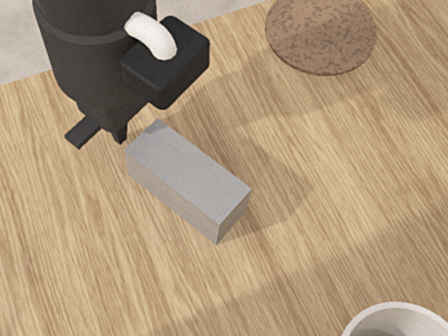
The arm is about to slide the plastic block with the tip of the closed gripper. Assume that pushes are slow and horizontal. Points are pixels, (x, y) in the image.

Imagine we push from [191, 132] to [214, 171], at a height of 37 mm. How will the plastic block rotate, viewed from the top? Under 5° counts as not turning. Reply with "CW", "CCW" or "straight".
CW
